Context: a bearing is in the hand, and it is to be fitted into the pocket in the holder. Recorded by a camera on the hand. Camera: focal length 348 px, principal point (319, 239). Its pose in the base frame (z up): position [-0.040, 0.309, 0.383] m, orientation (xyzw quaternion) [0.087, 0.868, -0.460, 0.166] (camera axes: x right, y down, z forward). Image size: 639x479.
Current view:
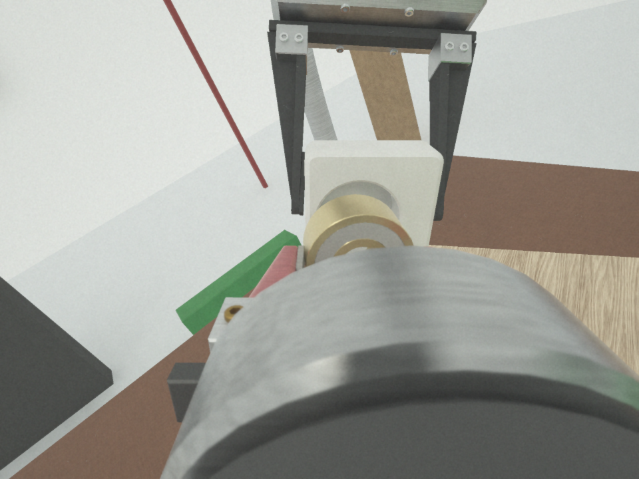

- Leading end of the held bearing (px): (351, 240)
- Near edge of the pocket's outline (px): (348, 184)
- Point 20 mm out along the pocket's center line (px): (363, 241)
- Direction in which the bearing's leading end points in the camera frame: [-0.09, -0.47, 0.88]
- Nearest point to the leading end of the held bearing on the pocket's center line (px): (366, 251)
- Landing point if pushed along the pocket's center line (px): (345, 212)
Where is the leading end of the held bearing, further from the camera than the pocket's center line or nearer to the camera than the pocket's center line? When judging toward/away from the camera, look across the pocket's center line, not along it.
Nearer
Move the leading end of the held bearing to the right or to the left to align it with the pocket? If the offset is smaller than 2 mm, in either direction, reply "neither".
Right
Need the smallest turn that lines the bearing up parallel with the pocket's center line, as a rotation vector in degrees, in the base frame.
[1, 0, -4]
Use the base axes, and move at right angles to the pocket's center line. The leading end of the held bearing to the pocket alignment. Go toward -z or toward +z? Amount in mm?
-z, 8 mm
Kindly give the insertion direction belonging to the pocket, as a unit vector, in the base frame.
[0.06, -0.99, -0.08]
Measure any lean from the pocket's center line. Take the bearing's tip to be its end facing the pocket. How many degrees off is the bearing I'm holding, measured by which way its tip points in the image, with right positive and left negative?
-3.9°
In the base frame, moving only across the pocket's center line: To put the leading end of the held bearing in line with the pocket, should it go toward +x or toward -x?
-x
